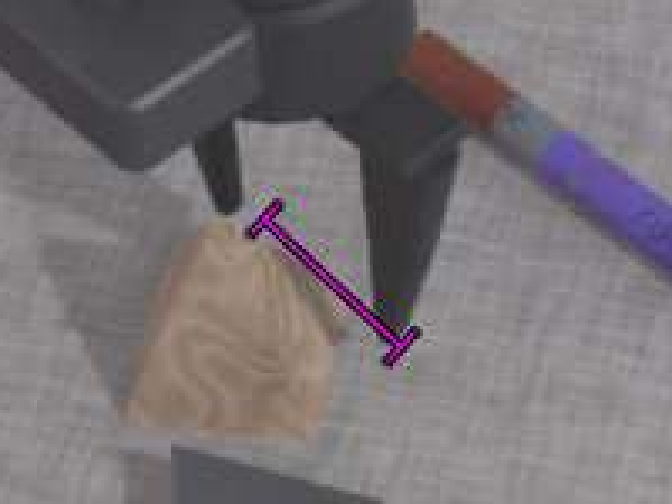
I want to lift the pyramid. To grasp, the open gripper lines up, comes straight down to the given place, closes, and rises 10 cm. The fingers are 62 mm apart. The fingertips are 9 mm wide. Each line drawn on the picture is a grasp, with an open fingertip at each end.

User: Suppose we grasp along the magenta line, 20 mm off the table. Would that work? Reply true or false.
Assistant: false
